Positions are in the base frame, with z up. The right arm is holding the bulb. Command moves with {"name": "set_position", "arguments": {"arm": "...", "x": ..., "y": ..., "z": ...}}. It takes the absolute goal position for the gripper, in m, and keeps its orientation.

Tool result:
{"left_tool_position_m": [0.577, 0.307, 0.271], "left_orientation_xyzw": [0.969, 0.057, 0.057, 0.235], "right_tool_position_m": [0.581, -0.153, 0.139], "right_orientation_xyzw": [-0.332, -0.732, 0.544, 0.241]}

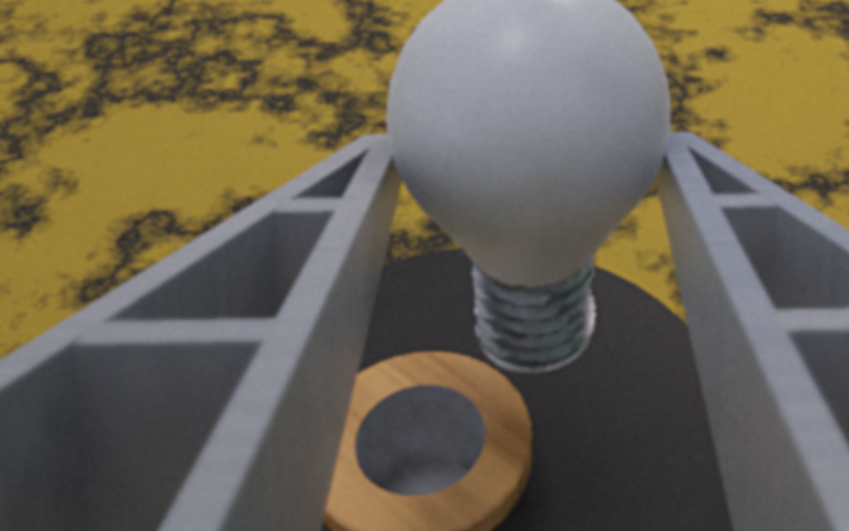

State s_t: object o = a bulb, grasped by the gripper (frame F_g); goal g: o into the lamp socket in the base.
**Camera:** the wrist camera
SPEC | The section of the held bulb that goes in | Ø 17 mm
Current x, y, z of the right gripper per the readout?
[0.581, -0.153, 0.139]

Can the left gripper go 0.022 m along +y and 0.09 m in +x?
{"name": "set_position", "arguments": {"arm": "left", "x": 0.667, "y": 0.329, "z": 0.271}}
